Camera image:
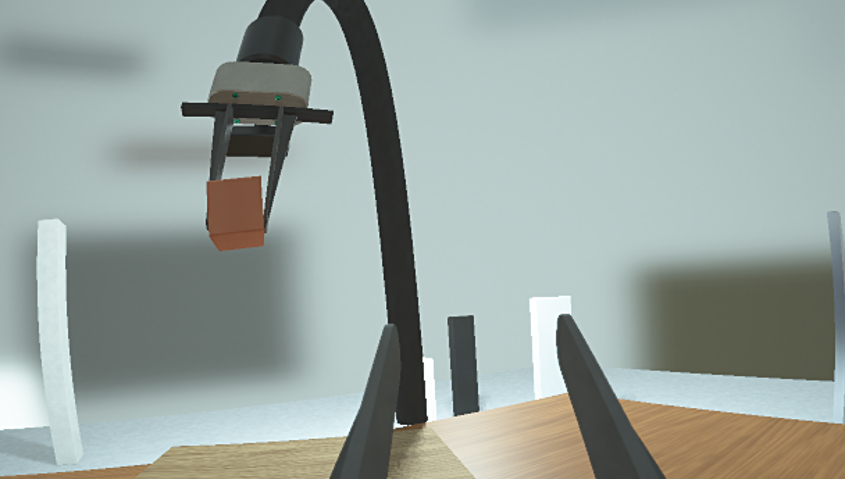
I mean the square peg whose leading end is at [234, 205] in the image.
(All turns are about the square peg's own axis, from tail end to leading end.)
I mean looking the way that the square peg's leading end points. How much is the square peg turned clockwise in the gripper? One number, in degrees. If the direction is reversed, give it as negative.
9
